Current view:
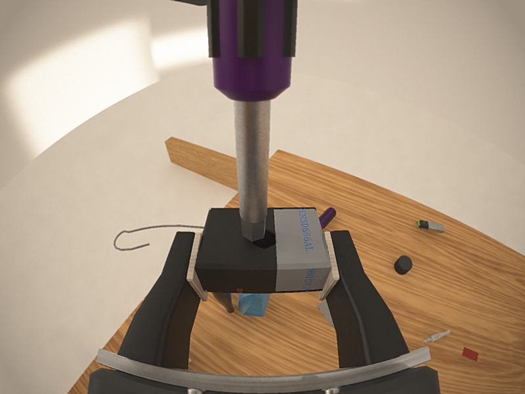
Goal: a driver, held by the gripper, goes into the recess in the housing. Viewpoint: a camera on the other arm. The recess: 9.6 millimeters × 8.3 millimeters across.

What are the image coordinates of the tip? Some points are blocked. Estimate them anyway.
[253, 233]
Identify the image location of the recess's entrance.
[264, 238]
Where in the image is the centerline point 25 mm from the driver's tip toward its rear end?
[252, 175]
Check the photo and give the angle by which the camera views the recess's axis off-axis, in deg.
42
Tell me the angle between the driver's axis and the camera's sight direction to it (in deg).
41
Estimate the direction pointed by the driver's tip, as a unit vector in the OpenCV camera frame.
[-0.01, 0.77, 0.63]
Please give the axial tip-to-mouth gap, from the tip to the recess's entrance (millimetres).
2
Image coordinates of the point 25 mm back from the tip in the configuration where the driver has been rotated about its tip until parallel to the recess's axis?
[251, 173]
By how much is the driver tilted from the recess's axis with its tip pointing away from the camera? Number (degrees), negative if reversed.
2
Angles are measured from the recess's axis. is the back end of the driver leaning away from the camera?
no
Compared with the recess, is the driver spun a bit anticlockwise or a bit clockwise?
clockwise
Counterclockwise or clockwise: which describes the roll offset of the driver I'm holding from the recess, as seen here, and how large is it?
Clockwise, 7°.
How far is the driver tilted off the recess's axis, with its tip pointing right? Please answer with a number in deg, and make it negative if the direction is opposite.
-1
